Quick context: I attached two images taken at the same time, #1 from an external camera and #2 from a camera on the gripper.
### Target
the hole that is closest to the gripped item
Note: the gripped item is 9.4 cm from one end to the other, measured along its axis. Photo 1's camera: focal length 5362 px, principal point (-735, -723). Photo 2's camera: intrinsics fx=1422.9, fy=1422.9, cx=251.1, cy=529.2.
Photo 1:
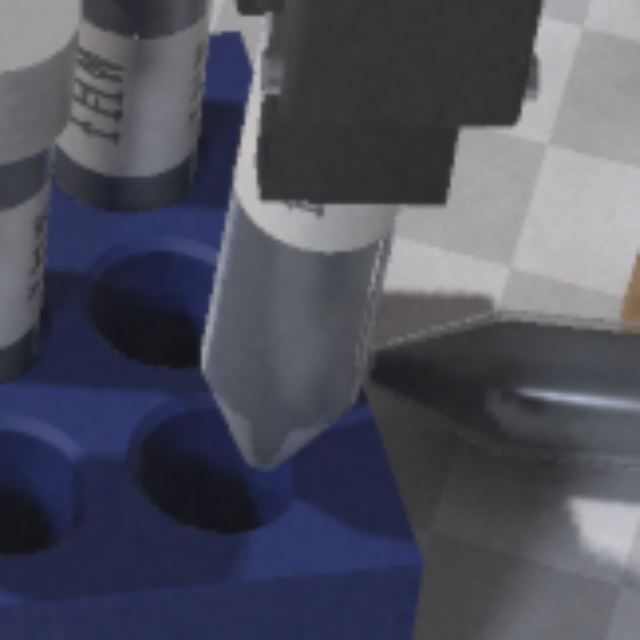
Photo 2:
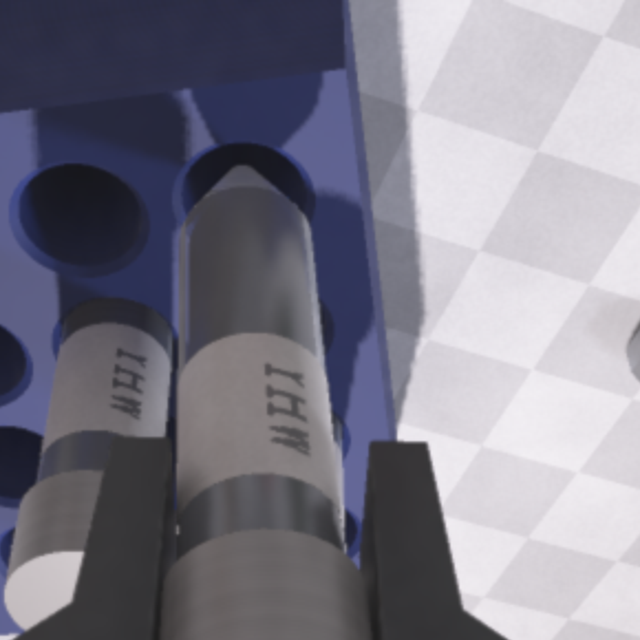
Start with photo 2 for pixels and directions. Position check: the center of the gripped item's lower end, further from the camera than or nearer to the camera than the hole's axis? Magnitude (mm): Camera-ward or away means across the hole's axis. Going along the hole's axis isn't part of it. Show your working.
Photo 2: leading end at (242, 179), hole at (243, 202)
Photo 1: leading end at (262, 454), hole at (219, 463)
Let g be the gap along the axis, d the offset away from photo 2's camera, and s the offset to the right in photo 2
s ≈ -0.4 mm
In photo 2 it looks -3.1 mm out along the axis: 0.58 g + 0.82 d = -3.1
In photo 1 it looks 1.6 mm out along the axis: 0.65 g - 0.1 d - 0.75 s = 1.6
Solving: g = 1.3 mm, d = -4.7 mm
Final answer: nearer, 4.7 mm
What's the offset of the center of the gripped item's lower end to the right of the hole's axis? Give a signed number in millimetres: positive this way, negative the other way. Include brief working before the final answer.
Leading end at (242, 179), hole at (243, 202)
Gap along the axis ≈ 1.3 mm
Pushed straight in, it lands at (242, 173)
Its miss has a component of 2.8 px to the left
Scale that way ≈ 7.03 px/mm
Offset = 2.8 / 7.03 = 0.4 mm
Final answer: -0.4
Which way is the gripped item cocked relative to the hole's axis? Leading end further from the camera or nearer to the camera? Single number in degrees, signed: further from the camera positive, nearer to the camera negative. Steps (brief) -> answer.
If it were straight, the gripped item would be seen about 34° from end-on
It's seen about 32° from end-on
Its tail end leans 34 - 32 = 2° nearer to the camera, so its leading end points further from the camera
Final answer: 2
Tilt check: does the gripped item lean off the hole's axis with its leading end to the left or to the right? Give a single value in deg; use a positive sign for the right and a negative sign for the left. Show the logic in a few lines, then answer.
Leading end at (242, 179)
50 mm back along its center line: (253, 413)
If it were straight, that would be at (230, 426)
The difference has a component of 22.2 px to the right
At about 8.59 px/mm, that's 22.2 / 8.59 = 2.6 mm
Its tail end leans asin(2.6 / 50) = 3° that way, so its leading end points to the left
Final answer: -3
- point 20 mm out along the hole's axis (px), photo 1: (232, 343)
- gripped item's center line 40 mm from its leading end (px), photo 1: (310, 225)
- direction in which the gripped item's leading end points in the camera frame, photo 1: [-0.01, 0.76, 0.65]
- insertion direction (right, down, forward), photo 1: [0.03, 0.80, 0.60]
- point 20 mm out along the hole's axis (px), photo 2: (240, 290)
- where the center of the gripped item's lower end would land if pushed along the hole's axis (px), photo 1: (262, 462)
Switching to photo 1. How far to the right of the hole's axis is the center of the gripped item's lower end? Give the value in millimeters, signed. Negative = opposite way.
4.7
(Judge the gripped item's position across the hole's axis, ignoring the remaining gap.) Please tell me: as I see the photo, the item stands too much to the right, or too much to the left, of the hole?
Too much to the right
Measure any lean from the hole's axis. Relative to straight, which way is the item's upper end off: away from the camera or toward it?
Its upper end is off toward the camera.
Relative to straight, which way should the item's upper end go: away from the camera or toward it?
Its upper end should go away from the camera.
